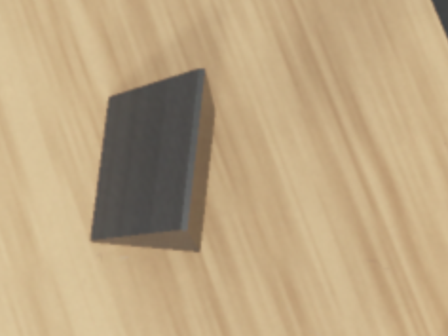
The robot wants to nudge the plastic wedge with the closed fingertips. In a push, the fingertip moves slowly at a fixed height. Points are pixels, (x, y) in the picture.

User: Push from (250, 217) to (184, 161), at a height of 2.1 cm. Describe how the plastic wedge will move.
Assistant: It slides along with almost no turn.
